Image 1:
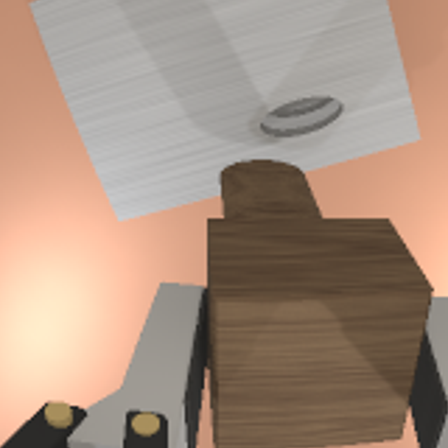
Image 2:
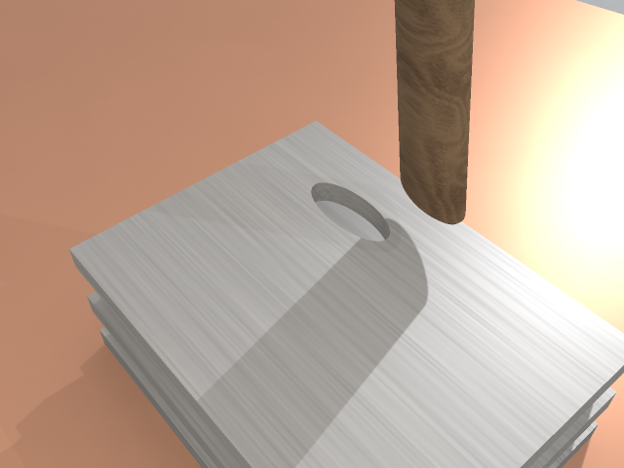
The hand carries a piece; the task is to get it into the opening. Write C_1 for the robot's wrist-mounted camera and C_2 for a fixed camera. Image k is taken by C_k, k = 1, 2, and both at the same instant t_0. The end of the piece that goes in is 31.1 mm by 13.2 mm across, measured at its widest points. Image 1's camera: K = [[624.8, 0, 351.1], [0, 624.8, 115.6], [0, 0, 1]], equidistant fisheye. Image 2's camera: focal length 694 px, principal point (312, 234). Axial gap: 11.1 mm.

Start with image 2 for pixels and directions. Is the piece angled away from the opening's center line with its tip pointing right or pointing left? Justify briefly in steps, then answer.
Tip at (431, 195)
50 mm back along its center line: (432, 25)
If it were straight, that would be at (456, 34)
The difference has a component of 24.3 px left
At about 4.34 px/mm, that's 24.3 / 4.34 = 5.6 mm
Its rear end leans asin(5.6 / 50) = 6° that way, so its tip points right
Final answer: Right
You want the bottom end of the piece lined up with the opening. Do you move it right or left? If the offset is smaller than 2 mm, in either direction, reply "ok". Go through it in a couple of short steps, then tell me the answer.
Tip at (431, 195), opening at (349, 210)
Gap along the axis ≈ 11.1 mm
Pushed straight in, it lands at (427, 223)
Its miss has a component of 78.6 px right
Scale that way ≈ 3.4 px/mm
Offset = 78.6 / 3.4 = 23.1 mm
Final answer: Left
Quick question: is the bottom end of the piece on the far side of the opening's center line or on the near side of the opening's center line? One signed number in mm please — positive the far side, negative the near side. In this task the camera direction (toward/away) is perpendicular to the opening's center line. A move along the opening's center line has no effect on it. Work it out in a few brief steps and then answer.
Image 2: tip at (431, 195), opening at (349, 210)
Image 1: tip at (262, 175), opening at (301, 117)
Let g be the gap along the axis, d the offset away from image 2's camera, and s the offset to the right in image 2
s ≈ 23.2 mm
In image 2 it looks 5.2 mm out along the axis: 0.72 g + 0.69 d - 0.05 s = 5.2
In image 1 it looks -15.3 mm across the axis (right is positive): 0.82 d - 0.58 s = -15.3
Solving: g = 11.0 mm, d = -2.2 mm
Final answer: -2.2
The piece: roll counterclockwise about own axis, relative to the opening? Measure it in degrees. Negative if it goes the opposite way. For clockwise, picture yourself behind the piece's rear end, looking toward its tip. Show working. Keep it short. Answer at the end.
Across its tip, its midline runs from (414, 200) to (448, 190)
Matched to the opening, that would run from (418, 204) to (444, 187)
So it's rolled about 21° clockwise
Final answer: -21
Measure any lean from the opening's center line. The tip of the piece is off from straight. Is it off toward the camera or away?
toward
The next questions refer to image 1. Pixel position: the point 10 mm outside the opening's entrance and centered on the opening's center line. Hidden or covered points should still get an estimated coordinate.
(302, 127)
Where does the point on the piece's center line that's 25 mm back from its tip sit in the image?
(270, 205)
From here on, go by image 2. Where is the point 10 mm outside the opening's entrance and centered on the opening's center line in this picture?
(350, 185)
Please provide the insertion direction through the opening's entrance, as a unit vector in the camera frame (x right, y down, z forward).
[0.01, 0.70, 0.71]
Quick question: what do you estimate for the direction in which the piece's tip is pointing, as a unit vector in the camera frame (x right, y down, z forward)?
[0.11, 0.77, 0.63]
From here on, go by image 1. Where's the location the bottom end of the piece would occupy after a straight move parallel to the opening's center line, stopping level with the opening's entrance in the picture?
(263, 162)
